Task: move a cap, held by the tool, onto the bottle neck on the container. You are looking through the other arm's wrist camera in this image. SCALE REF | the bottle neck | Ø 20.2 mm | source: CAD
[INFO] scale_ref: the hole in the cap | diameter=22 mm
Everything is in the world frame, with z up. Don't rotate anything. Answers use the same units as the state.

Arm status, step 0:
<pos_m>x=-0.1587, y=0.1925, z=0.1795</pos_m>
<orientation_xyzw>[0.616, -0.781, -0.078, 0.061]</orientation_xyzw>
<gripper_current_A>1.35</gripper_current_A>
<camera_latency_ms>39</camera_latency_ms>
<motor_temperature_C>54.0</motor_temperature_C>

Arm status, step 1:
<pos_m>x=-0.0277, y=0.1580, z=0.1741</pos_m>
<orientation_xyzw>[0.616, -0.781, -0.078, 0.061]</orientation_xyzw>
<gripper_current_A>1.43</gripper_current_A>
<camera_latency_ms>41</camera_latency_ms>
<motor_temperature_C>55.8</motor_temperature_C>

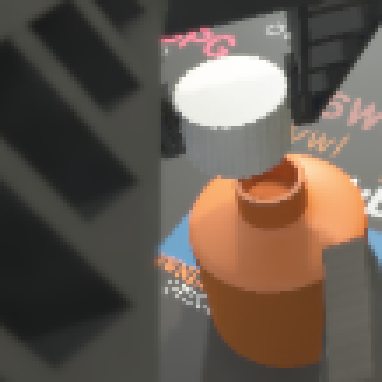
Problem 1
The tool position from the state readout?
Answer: x=-0.0277, y=0.1580, z=0.1741

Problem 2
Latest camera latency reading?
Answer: 41 ms
